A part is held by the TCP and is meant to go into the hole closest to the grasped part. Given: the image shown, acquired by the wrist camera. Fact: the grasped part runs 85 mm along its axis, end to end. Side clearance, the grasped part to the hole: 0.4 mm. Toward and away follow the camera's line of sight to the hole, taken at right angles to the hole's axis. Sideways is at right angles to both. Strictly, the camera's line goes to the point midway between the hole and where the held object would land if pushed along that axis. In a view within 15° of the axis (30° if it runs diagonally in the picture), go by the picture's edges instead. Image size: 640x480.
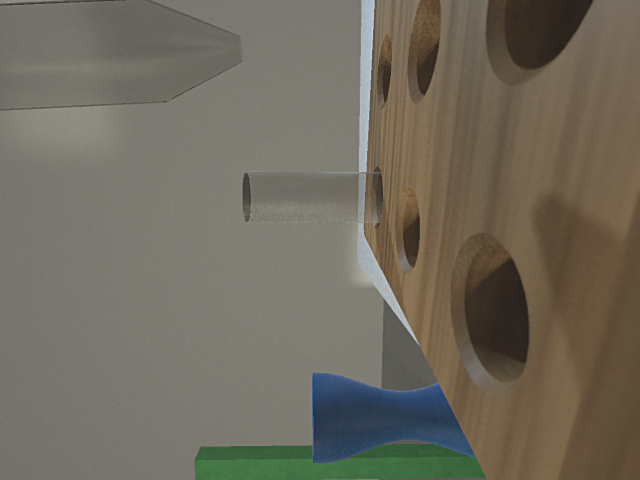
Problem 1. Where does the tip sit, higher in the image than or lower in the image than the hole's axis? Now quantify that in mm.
0.5 mm lower
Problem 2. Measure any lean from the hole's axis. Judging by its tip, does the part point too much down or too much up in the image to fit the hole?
up
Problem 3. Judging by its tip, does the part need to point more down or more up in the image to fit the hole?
down
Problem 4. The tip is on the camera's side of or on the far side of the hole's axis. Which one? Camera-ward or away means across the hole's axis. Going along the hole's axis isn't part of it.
camera's side
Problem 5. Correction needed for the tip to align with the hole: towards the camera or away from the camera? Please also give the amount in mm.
8.1 mm away
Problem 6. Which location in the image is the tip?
[241, 49]
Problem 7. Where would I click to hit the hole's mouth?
[422, 48]
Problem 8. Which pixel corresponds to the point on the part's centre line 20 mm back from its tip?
[139, 53]
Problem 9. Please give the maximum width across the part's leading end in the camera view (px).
26
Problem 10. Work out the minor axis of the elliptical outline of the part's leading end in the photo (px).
3
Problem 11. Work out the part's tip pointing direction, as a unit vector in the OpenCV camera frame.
[1.00, -0.06, 0.02]
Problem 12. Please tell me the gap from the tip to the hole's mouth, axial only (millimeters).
38.3
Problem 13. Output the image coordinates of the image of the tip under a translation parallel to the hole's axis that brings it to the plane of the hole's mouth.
[432, 51]
